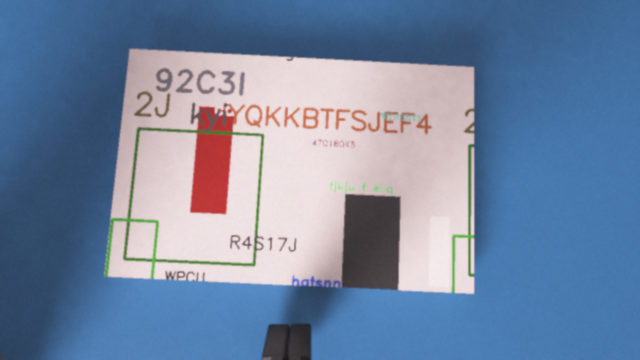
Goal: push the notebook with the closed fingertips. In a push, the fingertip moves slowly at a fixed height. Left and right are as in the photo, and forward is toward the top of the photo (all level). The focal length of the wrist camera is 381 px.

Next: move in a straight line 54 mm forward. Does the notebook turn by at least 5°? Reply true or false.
false
